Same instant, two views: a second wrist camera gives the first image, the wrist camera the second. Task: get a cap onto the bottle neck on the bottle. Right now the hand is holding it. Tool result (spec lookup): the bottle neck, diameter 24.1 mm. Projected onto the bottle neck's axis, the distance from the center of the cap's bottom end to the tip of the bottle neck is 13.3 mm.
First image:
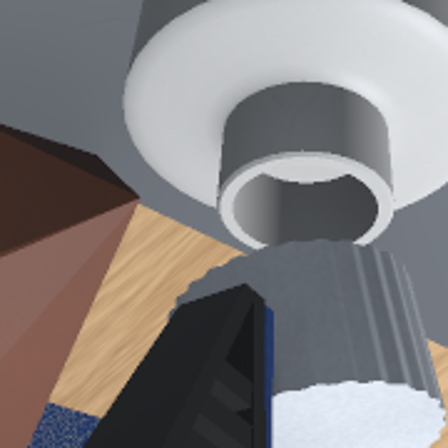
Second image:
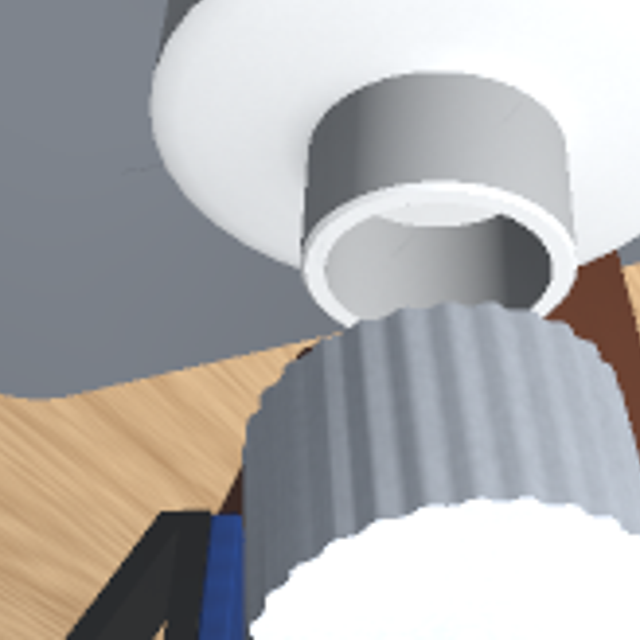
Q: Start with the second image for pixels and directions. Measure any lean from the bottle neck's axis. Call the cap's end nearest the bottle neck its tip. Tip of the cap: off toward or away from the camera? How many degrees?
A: Away, 8°
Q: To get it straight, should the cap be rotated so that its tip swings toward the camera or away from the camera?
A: Toward the camera
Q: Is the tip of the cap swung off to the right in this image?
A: No.
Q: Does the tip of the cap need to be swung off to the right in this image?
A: Yes.
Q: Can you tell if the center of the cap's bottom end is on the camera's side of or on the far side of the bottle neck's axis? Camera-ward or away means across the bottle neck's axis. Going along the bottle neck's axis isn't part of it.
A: Far side
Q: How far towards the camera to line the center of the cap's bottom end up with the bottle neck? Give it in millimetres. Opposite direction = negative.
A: 1.7
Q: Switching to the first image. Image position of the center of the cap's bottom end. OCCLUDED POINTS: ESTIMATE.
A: (291, 308)
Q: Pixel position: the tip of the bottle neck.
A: (305, 210)
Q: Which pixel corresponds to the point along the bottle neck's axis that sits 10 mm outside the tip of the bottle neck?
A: (304, 281)
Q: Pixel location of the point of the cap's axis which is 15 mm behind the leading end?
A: (312, 441)
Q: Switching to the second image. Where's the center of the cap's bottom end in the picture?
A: (435, 435)
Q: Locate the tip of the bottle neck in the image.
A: (438, 273)
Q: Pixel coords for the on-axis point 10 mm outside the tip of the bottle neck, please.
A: (439, 384)
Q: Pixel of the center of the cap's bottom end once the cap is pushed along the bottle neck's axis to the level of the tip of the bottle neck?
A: (434, 284)
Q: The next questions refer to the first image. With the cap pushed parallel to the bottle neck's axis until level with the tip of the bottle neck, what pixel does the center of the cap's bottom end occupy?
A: (292, 212)
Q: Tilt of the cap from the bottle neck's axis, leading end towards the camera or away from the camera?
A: Towards
